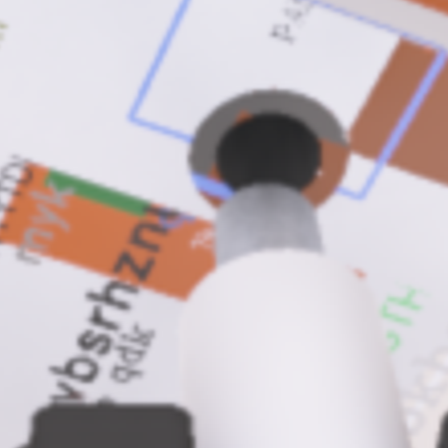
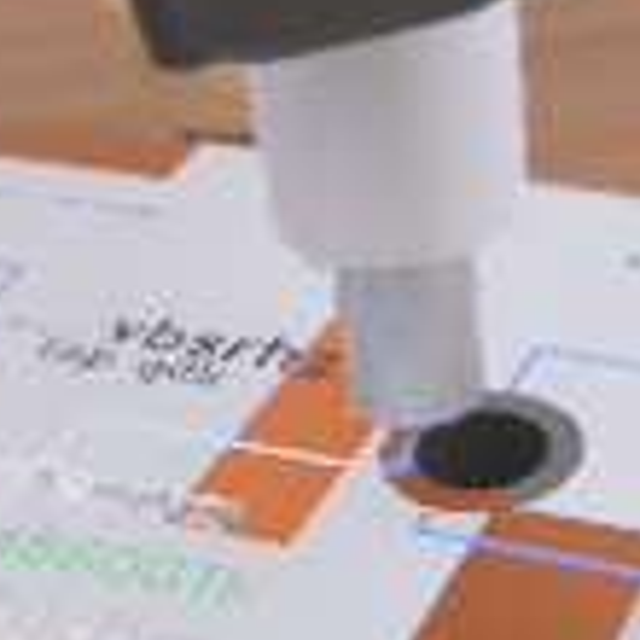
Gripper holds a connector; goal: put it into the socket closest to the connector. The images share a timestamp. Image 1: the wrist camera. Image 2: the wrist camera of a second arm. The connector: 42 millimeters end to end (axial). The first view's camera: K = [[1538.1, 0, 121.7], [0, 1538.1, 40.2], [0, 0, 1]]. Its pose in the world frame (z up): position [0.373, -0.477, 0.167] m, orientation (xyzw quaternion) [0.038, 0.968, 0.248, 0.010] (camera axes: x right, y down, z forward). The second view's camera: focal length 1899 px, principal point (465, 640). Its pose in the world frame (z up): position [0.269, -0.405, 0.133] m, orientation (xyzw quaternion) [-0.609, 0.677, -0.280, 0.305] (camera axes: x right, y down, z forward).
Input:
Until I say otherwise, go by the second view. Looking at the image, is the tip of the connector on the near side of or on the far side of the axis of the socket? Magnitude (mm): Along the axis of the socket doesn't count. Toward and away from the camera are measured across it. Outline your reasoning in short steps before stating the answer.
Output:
The second view: leading end at (419, 405), socket at (481, 450)
The first view: leading end at (264, 218), socket at (268, 157)
Let g be the gap along the axis, d the offset away from the second view's camera, and s the offset to the right in the second view
s ≈ -3.6 mm
In the second view it looks 3.1 mm out along the axis: 0.81 g + 0.58 d + 0.01 s = 3.1
In the first view it looks -1.1 mm across the axis (right is positive): -0.99 d + 0.11 s = -1.1
Solving: g = 3.4 mm, d = 0.7 mm
Final answer: Far side, 0.7 mm
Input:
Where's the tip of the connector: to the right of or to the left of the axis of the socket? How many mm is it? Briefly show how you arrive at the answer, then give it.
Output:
Leading end at (419, 405), socket at (481, 450)
Gap along the axis ≈ 3.3 mm
Pushed straight in, it lands at (423, 449)
Its miss has a component of 57.3 px left
Scale that way ≈ 15.85 px/mm
Offset = 57.3 / 15.85 = 3.6 mm
Final answer: Left, 3.6 mm
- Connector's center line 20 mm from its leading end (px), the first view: (287, 388)
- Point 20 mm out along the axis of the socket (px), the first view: (292, 315)
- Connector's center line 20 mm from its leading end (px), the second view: (387, 104)
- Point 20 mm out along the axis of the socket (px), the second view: (457, 159)
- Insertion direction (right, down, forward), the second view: [0.07, 0.75, 0.66]
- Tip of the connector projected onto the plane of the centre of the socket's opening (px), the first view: (261, 195)
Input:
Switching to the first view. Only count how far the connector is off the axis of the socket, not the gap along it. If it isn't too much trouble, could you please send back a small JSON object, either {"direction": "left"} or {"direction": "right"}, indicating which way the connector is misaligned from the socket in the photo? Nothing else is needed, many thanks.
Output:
{"direction": "left"}
